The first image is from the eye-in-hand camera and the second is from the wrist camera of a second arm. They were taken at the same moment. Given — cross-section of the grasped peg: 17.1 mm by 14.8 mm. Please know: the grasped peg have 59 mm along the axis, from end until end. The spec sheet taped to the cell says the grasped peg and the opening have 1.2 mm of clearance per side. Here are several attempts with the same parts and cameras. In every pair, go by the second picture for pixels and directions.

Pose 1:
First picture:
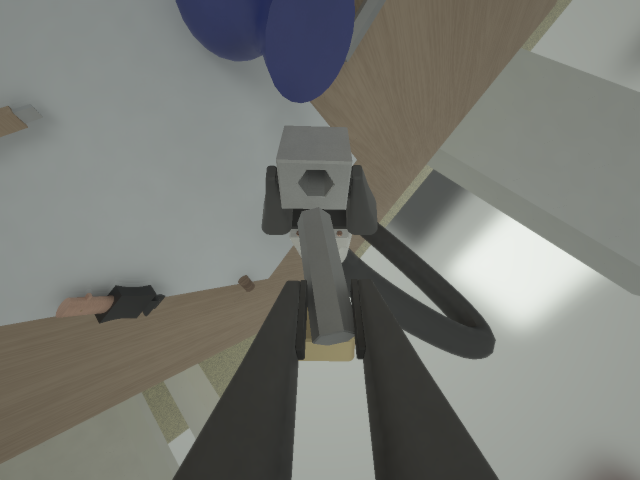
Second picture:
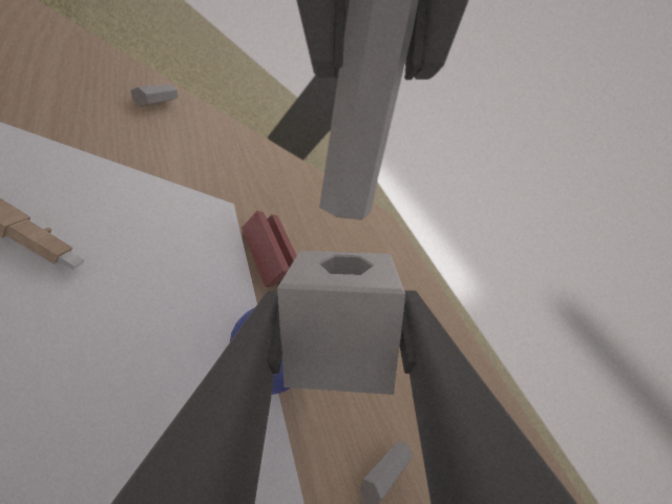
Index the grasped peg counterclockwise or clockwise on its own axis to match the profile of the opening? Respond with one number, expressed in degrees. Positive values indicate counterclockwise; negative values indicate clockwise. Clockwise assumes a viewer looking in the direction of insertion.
-13
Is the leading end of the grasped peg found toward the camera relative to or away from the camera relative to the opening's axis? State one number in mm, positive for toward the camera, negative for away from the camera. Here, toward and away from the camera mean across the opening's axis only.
6
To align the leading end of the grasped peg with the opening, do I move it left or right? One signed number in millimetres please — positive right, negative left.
1

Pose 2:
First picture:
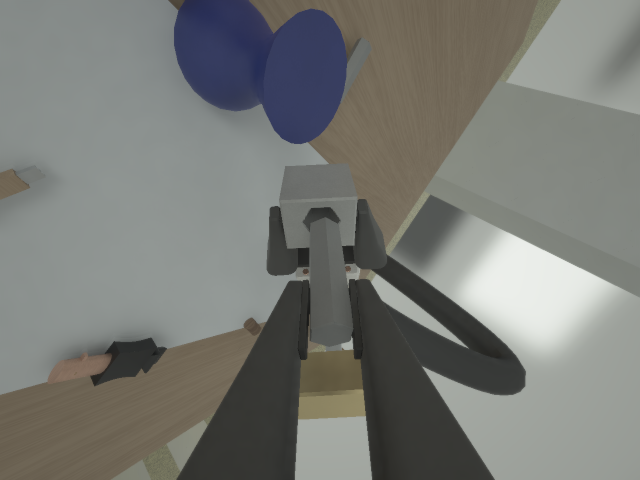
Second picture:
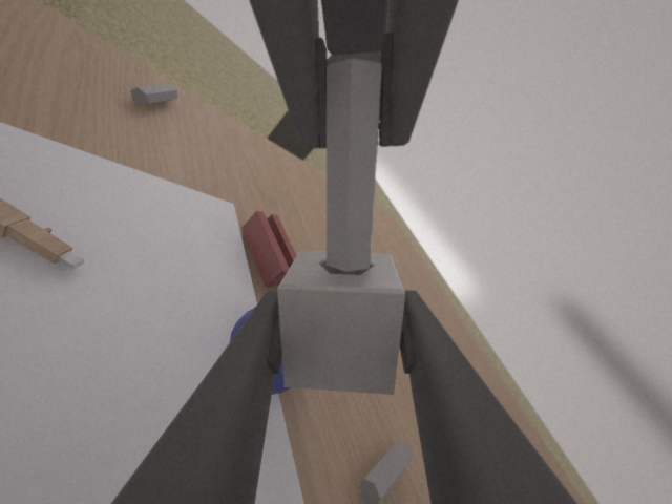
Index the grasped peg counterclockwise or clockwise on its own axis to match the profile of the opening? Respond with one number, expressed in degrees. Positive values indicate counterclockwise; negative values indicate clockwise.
-24
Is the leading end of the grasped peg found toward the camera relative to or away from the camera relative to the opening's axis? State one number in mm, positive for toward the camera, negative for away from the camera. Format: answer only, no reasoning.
4
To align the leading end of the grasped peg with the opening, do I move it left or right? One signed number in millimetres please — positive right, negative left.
-1

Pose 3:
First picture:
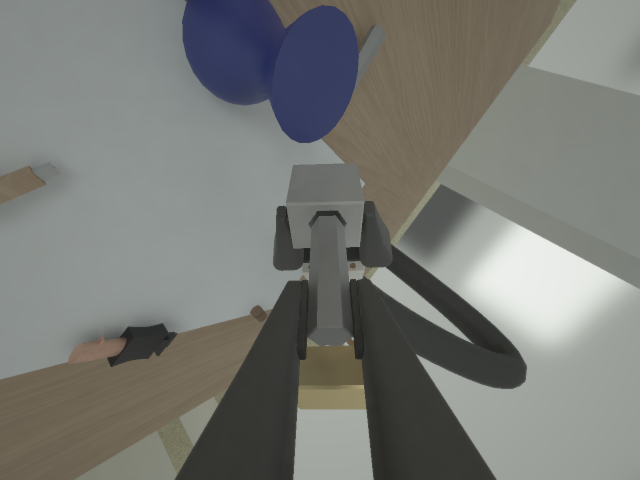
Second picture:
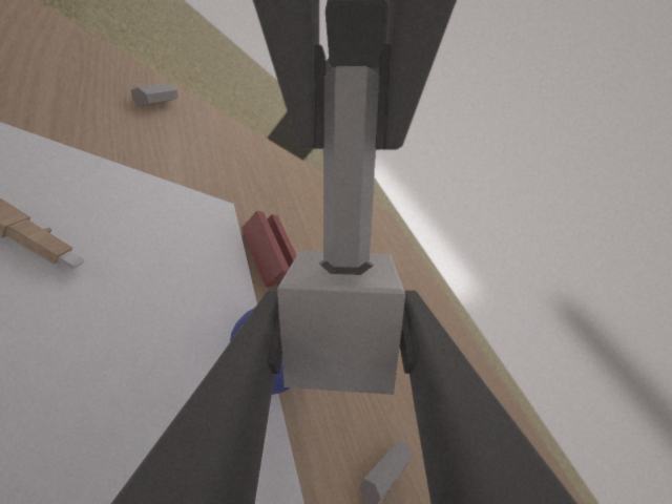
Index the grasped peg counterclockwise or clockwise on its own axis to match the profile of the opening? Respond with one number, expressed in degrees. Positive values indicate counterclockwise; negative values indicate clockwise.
0
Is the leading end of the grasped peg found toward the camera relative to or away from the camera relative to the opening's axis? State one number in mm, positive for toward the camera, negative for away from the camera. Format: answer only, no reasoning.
0
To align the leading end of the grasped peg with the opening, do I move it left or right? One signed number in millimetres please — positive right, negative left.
0

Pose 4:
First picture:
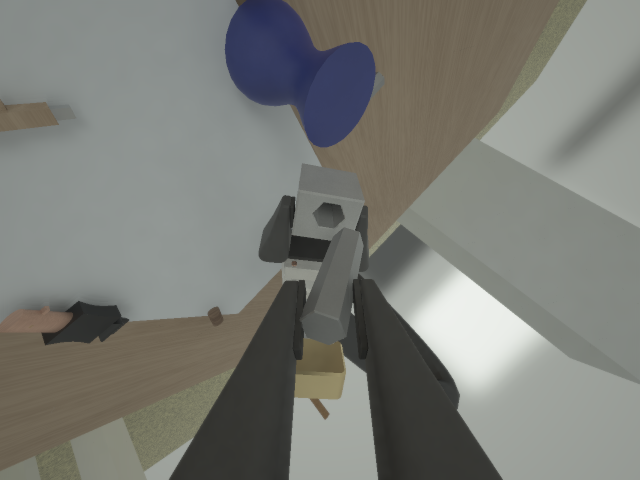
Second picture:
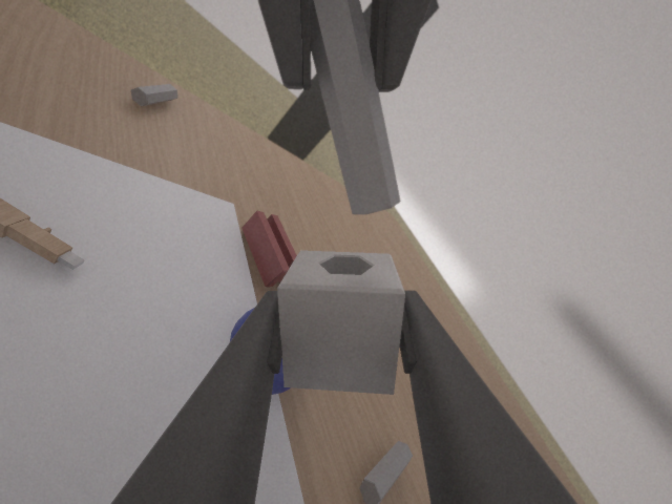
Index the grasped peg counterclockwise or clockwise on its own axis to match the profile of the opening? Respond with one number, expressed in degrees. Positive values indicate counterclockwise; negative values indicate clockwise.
0
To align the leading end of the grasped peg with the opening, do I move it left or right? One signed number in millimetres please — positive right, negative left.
-10

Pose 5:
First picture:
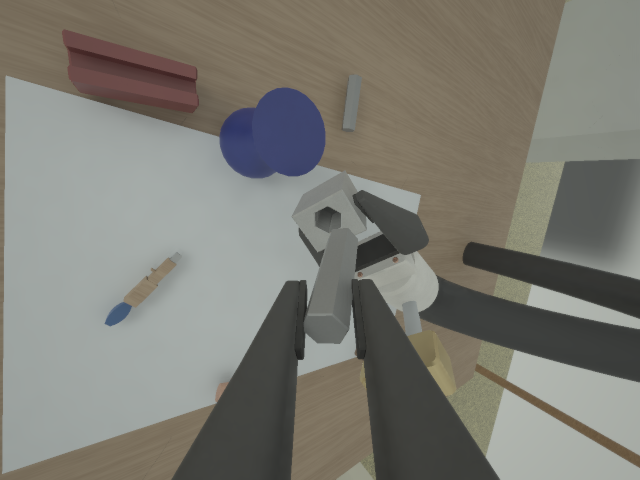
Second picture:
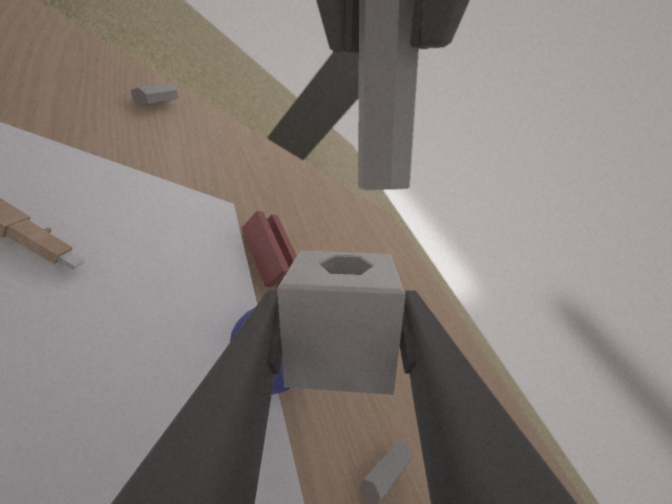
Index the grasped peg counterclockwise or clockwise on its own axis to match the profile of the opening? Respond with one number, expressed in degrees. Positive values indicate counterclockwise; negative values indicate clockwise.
20
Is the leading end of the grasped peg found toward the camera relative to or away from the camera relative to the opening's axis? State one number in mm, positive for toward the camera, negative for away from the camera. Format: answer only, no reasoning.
2
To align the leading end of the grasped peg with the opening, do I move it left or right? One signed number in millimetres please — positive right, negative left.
-11

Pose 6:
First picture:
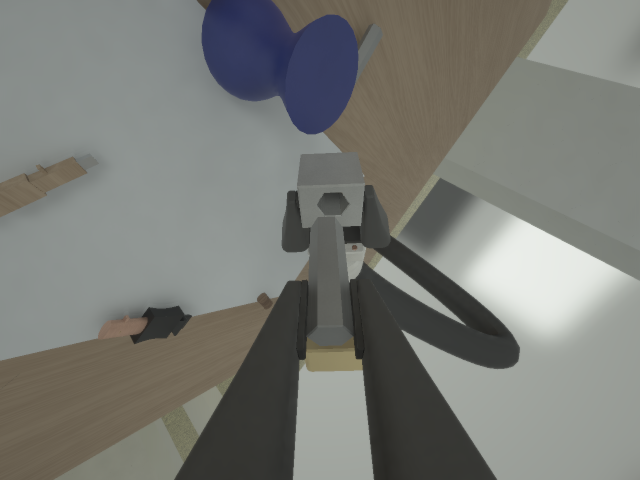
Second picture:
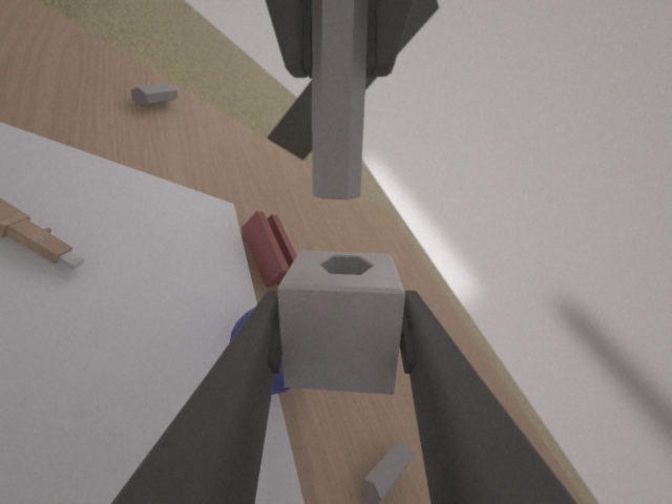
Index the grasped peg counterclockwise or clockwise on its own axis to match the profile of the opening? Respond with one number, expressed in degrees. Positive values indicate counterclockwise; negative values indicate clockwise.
0
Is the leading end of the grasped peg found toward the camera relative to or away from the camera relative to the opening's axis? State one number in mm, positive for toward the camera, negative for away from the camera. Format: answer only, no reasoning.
-4
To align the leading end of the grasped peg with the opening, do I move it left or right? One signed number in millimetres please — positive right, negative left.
4
